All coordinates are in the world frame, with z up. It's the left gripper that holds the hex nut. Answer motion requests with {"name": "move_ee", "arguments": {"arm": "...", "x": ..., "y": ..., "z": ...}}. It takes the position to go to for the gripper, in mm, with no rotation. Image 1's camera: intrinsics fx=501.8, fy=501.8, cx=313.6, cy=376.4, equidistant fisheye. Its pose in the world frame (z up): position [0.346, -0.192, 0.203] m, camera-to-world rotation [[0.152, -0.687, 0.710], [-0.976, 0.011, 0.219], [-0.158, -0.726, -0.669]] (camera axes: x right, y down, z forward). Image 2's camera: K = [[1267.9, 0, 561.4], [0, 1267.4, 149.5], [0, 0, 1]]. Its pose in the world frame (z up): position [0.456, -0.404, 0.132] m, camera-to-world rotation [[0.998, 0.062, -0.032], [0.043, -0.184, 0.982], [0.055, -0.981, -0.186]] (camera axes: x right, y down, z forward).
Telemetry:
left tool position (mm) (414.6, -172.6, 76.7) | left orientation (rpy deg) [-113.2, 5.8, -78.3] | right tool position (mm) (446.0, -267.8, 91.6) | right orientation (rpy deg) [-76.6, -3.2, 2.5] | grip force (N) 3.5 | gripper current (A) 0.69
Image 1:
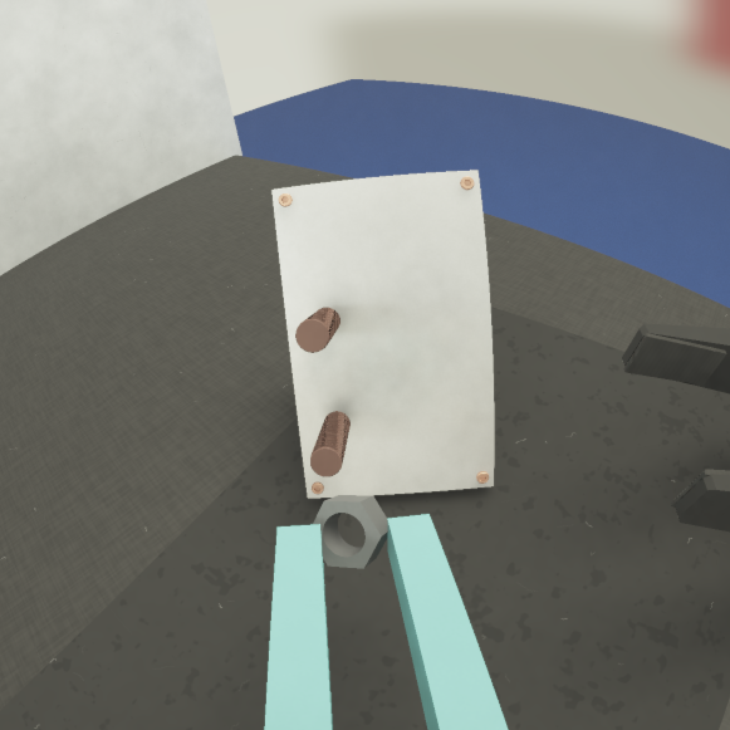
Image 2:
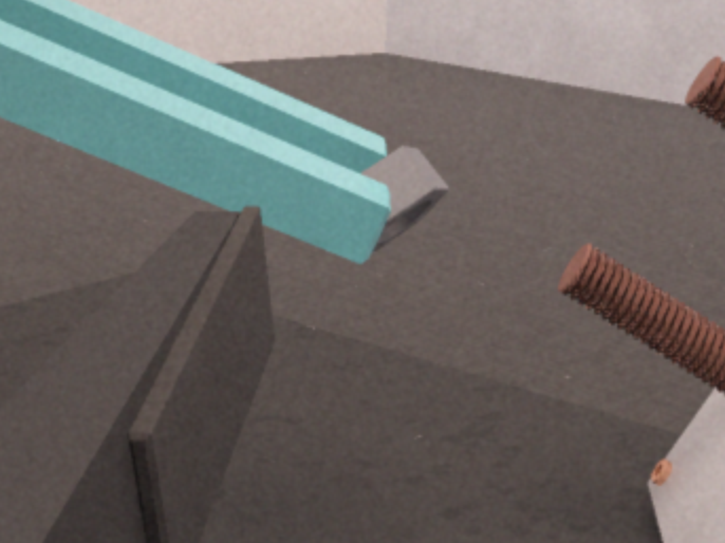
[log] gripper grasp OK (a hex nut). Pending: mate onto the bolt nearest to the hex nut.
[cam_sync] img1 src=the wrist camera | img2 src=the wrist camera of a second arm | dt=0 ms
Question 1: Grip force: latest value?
3.5 N
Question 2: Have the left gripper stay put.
{"name": "move_ee", "arguments": {"arm": "left", "x": 414.6, "y": -172.6, "z": 76.7}}
